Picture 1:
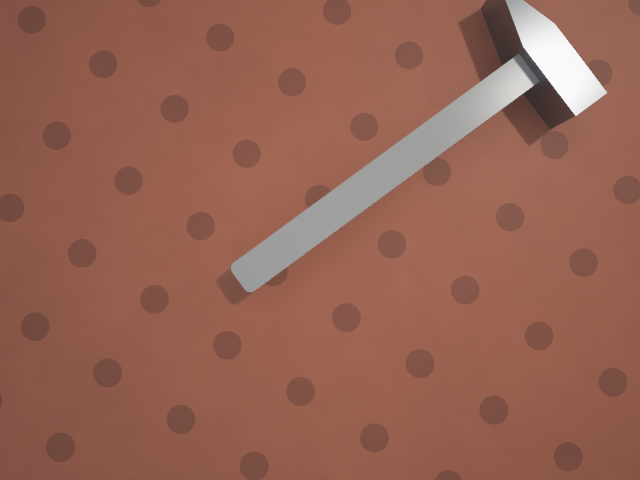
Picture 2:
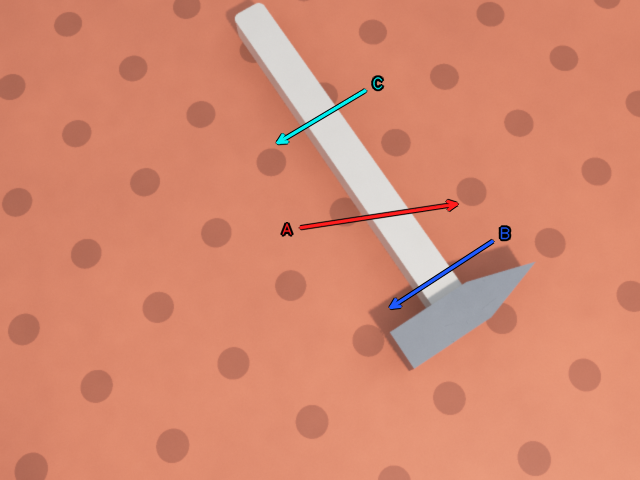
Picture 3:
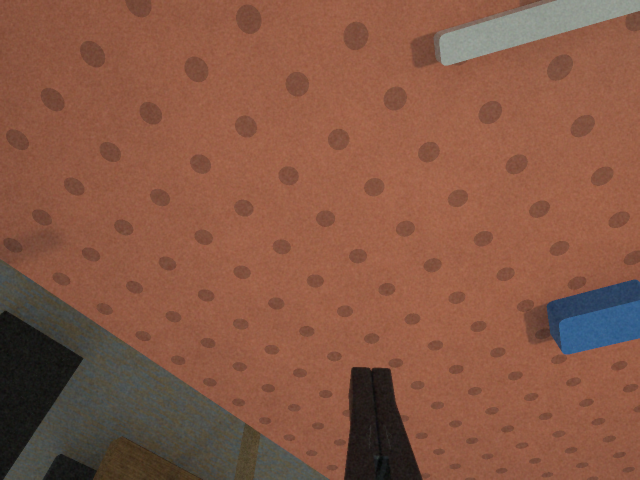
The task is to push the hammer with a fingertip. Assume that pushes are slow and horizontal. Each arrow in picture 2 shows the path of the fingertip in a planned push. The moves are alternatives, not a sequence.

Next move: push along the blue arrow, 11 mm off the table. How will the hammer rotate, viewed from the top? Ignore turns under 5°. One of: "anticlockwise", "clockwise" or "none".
anticlockwise

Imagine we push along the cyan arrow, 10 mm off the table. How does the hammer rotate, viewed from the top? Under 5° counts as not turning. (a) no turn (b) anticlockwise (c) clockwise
b
